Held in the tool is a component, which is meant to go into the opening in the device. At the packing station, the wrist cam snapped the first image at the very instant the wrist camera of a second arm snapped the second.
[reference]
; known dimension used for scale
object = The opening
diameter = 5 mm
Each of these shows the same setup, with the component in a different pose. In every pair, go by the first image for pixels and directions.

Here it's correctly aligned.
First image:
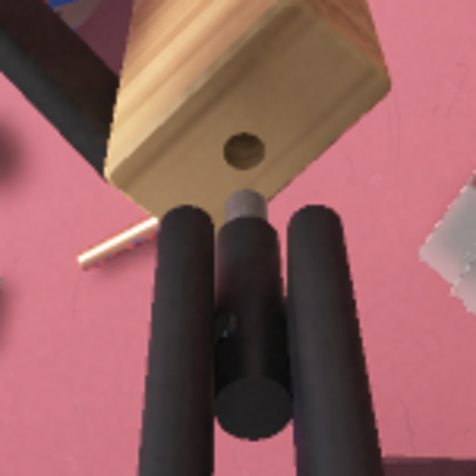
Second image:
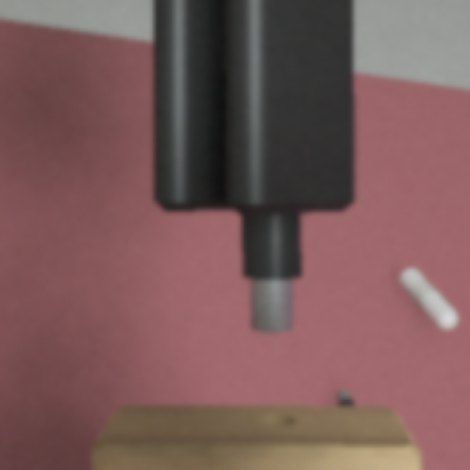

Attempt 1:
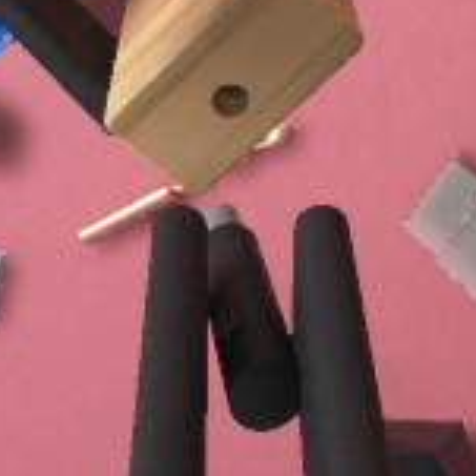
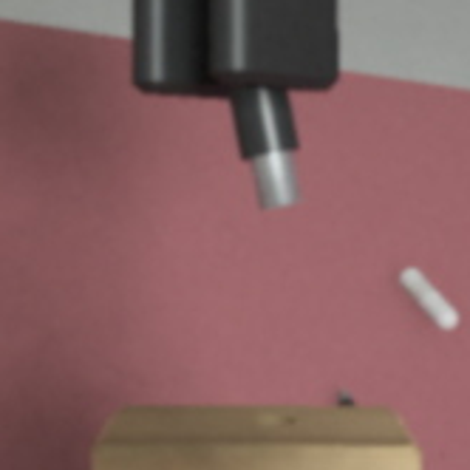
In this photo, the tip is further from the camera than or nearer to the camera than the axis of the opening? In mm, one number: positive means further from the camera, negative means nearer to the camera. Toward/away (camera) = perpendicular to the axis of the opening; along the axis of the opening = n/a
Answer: 0.0
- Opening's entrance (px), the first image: (230, 101)

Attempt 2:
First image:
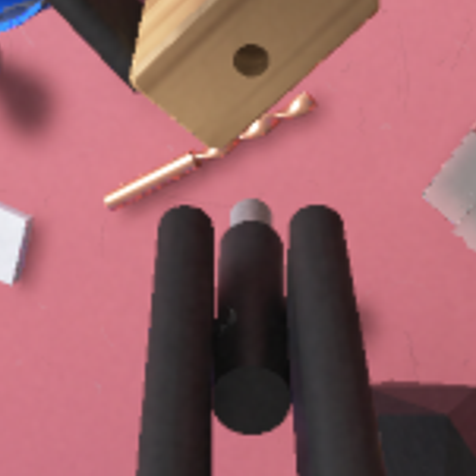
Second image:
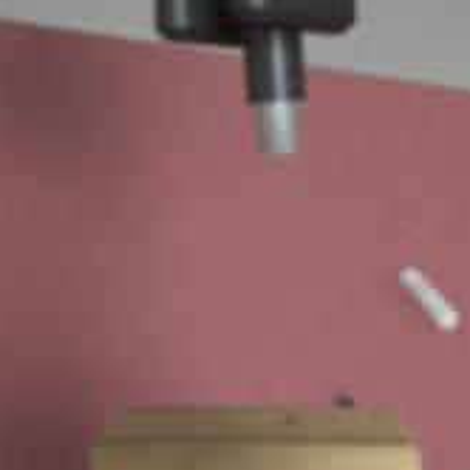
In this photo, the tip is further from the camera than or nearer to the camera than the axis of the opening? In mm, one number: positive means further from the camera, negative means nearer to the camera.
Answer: +1.5
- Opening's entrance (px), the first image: (251, 60)

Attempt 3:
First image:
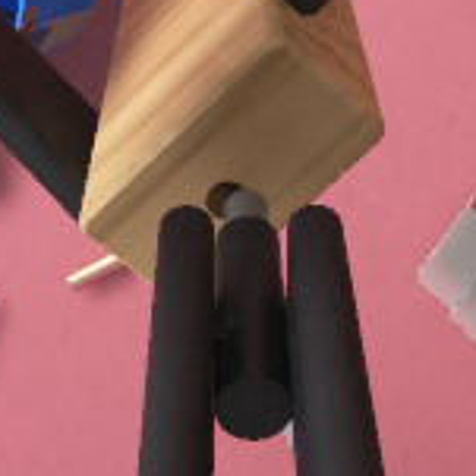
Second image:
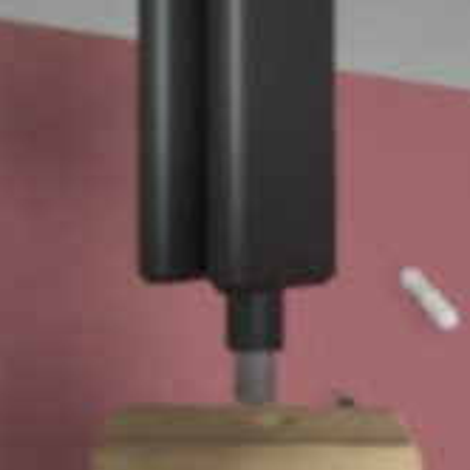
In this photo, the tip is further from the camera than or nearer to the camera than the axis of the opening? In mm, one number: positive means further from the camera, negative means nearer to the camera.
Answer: -0.8
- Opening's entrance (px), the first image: (228, 200)

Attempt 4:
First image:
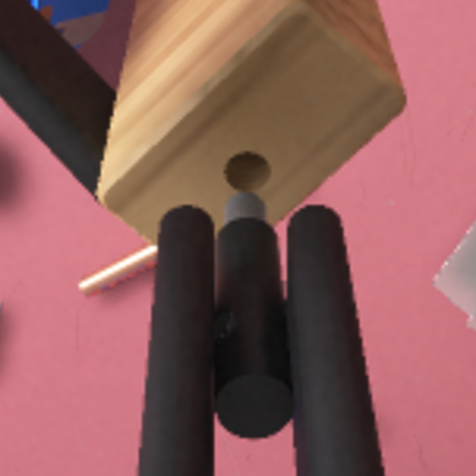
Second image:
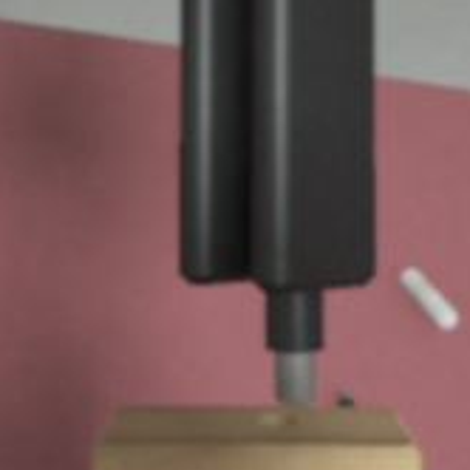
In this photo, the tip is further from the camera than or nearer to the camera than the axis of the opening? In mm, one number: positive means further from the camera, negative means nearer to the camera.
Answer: +3.4
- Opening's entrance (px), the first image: (247, 172)

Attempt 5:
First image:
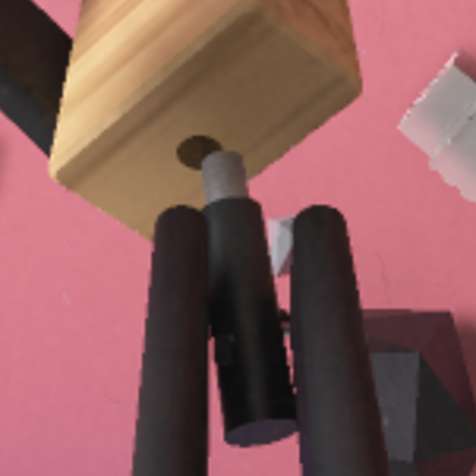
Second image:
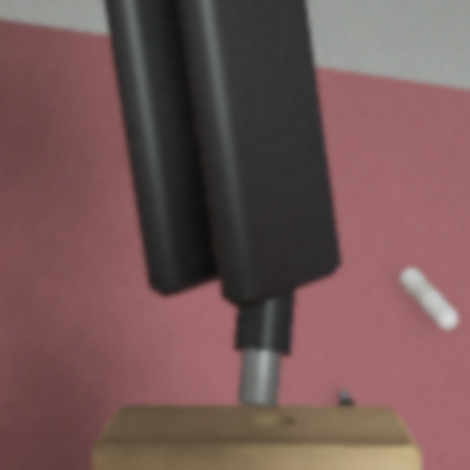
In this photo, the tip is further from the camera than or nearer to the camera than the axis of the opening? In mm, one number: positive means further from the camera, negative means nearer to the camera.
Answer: -0.1
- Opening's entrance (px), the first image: (200, 153)
